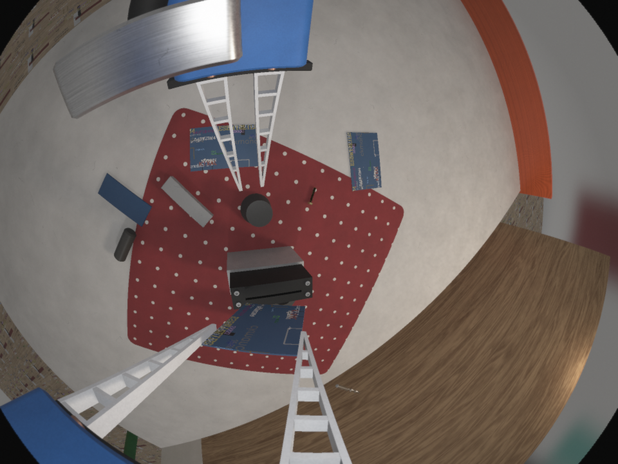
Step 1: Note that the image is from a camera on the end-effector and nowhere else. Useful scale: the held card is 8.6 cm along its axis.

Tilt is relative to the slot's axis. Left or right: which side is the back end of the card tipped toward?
Left
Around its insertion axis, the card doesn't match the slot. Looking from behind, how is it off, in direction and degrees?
Clockwise by 3°
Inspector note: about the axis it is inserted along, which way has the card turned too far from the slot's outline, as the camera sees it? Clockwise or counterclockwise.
clockwise
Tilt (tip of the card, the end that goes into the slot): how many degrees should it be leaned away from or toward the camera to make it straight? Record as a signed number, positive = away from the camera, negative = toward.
-21°
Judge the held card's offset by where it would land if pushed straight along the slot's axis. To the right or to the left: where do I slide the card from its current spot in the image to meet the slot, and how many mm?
To the right, 2.9 mm
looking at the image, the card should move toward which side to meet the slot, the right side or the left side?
the right side
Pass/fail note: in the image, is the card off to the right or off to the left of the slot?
Off to the left
